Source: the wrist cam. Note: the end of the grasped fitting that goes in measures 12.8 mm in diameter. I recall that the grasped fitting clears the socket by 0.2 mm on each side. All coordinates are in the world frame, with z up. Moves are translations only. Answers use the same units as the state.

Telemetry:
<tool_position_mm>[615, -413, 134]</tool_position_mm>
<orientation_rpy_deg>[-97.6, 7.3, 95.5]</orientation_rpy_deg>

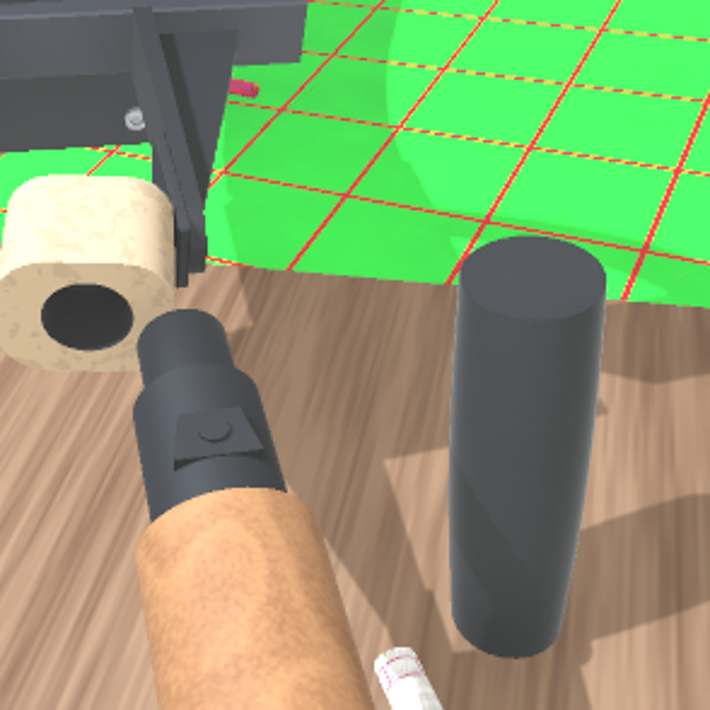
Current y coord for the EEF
-413

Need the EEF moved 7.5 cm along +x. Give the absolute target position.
[690, -413, 134]
